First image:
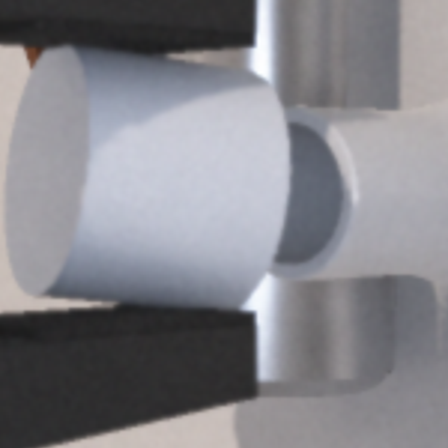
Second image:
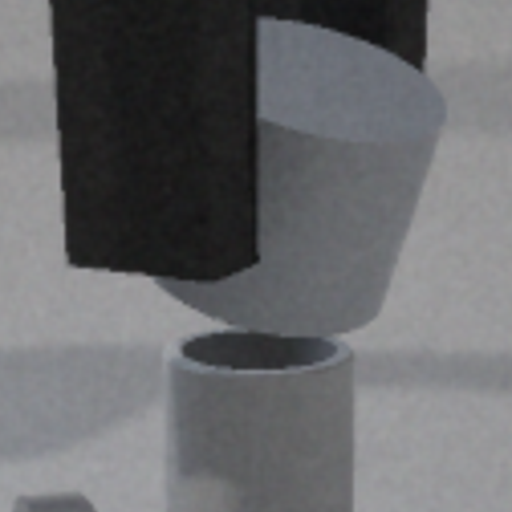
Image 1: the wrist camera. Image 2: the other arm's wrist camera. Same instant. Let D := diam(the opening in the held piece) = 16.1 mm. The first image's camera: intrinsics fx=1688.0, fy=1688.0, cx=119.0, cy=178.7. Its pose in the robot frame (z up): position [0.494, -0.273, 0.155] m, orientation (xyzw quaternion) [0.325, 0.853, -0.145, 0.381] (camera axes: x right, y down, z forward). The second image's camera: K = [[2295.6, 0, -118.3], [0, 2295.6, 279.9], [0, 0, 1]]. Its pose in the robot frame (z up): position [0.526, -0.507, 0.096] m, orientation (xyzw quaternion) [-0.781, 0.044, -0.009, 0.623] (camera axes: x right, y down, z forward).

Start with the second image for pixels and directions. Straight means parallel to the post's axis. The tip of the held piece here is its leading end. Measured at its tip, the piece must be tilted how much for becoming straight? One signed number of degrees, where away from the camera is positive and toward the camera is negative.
-16°
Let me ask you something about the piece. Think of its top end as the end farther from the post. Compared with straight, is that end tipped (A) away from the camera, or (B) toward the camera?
B
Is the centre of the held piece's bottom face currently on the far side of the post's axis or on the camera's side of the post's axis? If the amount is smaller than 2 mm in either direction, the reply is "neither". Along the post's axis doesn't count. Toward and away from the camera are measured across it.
neither
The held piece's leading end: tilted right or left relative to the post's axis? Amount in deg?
Left, 15 degrees
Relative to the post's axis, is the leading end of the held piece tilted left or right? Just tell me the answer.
Left
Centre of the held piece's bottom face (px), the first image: (235, 191)
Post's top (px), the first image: (288, 193)
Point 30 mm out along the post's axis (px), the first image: (7, 195)
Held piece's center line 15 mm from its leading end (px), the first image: (63, 171)
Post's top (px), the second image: (258, 349)
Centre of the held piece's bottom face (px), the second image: (255, 268)
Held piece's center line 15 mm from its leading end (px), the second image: (308, 96)
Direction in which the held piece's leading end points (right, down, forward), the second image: [-0.18, 0.85, 0.50]
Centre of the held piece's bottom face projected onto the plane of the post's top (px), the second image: (256, 349)
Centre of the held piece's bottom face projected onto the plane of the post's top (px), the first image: (288, 191)
